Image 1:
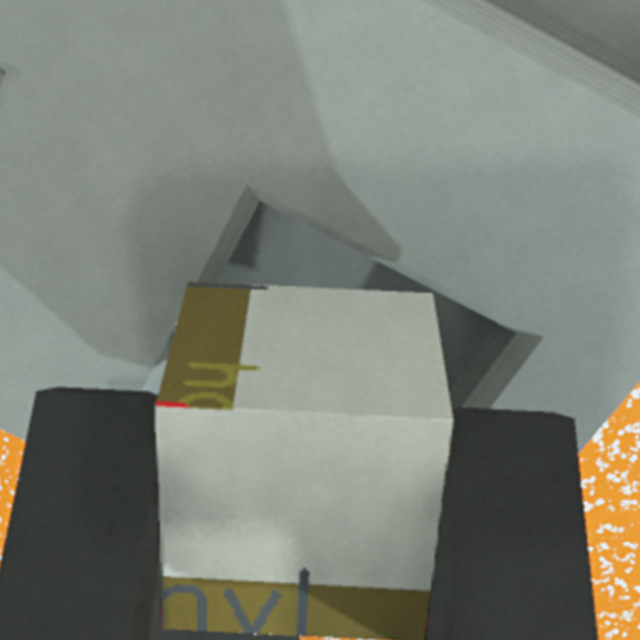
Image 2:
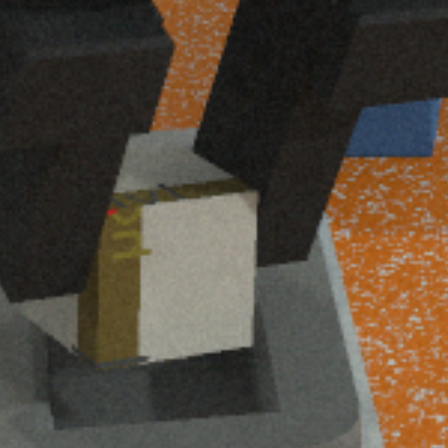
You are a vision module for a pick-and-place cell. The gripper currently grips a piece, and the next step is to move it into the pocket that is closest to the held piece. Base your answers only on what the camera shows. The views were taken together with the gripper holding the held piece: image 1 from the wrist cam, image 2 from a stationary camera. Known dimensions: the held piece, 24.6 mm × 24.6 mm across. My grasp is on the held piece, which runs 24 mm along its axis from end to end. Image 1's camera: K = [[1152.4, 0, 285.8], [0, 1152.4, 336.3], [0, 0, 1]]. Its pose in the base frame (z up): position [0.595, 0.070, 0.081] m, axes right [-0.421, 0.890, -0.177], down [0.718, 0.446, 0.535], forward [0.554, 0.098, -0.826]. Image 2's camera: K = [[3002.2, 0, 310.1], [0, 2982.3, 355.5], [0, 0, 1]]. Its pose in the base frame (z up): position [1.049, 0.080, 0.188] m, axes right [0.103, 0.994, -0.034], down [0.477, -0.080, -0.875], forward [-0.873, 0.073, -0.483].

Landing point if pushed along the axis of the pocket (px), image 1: (312, 365)
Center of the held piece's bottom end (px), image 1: (304, 391)
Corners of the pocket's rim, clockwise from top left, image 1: (256, 209), (516, 342), (380, 525), (149, 413)
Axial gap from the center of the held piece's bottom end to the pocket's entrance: 5 mm
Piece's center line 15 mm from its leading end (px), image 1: (300, 474)
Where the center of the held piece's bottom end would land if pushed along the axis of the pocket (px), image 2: (138, 360)
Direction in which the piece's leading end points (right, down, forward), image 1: [0.04, -0.48, 0.88]
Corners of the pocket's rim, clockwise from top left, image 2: (44, 322), (247, 307), (265, 405), (50, 423)
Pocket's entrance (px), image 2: (151, 363)
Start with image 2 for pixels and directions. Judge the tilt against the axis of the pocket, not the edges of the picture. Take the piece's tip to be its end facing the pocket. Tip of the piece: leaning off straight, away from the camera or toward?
Toward
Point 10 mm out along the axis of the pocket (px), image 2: (147, 302)
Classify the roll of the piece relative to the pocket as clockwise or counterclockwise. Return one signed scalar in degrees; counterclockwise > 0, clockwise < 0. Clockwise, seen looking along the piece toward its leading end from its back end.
+24
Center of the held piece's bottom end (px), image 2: (136, 330)
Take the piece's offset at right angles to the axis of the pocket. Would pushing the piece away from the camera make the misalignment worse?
Yes
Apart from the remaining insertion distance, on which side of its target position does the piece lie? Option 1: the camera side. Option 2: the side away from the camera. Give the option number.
2
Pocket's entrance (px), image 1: (323, 380)
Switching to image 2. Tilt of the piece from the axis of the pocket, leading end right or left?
Left
